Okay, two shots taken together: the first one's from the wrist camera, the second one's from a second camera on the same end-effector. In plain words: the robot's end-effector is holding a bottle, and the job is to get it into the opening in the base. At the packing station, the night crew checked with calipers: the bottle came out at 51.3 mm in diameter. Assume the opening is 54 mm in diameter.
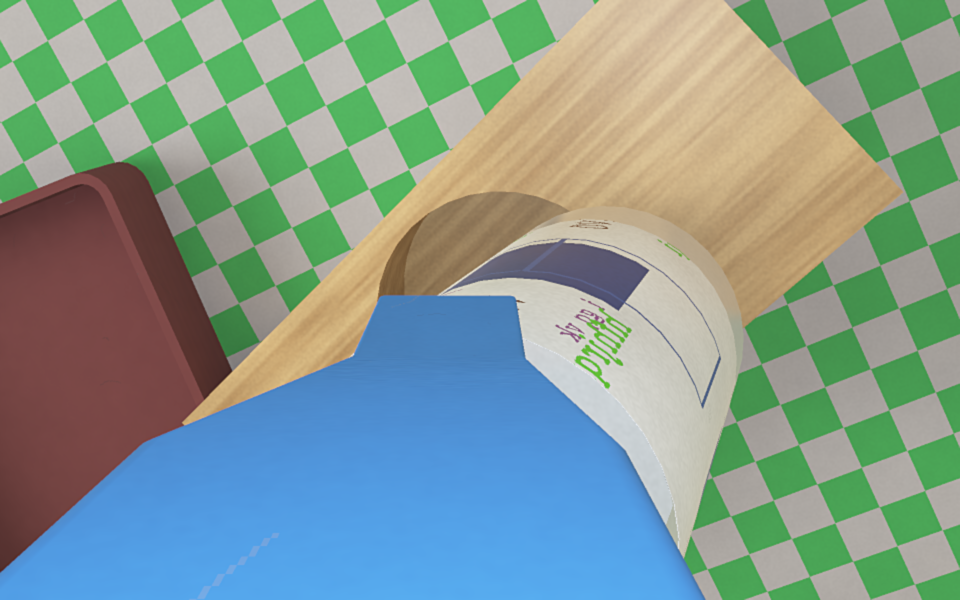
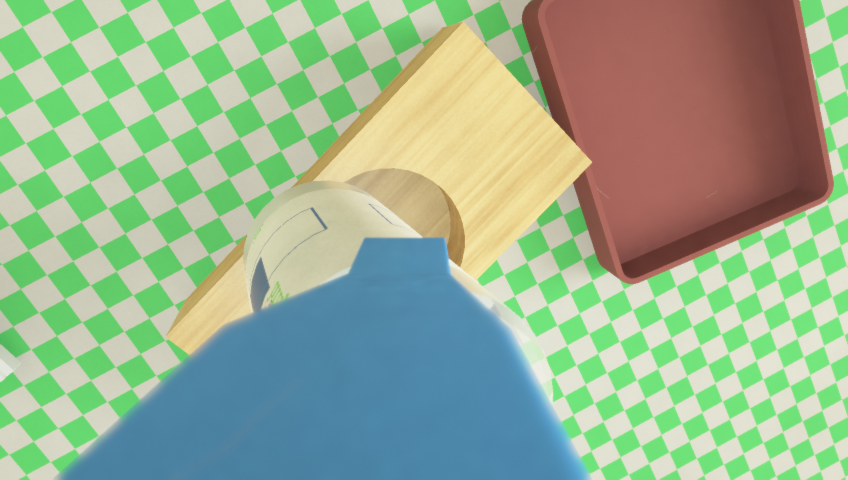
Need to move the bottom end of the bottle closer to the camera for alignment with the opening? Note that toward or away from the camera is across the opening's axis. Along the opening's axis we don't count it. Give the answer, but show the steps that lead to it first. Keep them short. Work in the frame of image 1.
Image 1: leading end at (611, 333), opening at (503, 320)
Image 2: leading end at (323, 256), opening at (388, 245)
Let g be the gap along the axis, d the offset away from image 1's camera, and s the offset to the right in image 1
s ≈ 21.5 mm
In image 1 it looks -7.4 mm out along the axis: 0.31 g + 0.94 d - 0.15 s = -7.4
In image 2 it looks -4.9 mm out along the axis: 0.29 g - 0.76 d - 0.58 s = -4.9
Solving: g = 7.8 mm, d = -7.0 mm
So: No
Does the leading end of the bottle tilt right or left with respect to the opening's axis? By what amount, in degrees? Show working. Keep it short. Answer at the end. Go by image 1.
Leading end at (611, 333)
30 mm back along its center line: (577, 379)
If it were straight, that would be at (603, 382)
The difference has a component of 25.8 px left
At about 5.85 px/mm, that's 25.8 / 5.85 = 4.4 mm
Its rear end leans asin(4.4 / 30) = 8° that way, so its leading end points right
So: 8° right
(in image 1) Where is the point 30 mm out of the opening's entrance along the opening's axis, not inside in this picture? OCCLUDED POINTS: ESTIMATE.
(480, 365)
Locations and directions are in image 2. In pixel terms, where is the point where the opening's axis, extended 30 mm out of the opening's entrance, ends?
(399, 271)
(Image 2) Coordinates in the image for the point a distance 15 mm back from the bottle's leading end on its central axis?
(331, 269)
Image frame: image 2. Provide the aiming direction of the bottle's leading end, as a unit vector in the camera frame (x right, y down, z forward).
[-0.31, -0.25, 0.92]
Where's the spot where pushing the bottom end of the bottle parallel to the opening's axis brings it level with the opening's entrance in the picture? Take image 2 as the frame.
(322, 250)
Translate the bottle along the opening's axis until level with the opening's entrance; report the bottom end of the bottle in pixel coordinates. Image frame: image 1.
(613, 322)
